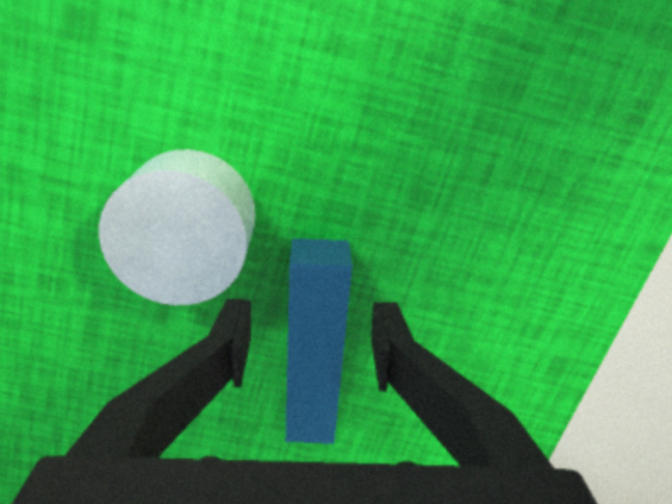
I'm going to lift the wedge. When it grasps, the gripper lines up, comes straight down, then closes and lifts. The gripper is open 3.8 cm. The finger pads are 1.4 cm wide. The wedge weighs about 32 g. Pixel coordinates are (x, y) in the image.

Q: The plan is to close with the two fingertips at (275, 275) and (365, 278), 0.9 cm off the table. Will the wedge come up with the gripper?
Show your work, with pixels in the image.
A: Way in: clear.
The fingers overlap it by 1.4 cm from their tips.
Width at the pads: 2.3 cm
Once gripped, the pads press on it head-on.
Weight: about 32 g
Center of mass: (316, 330), 2.7 cm horizontally from the middle of where it's gripped
The pads can hold that.
Answer: Yes.
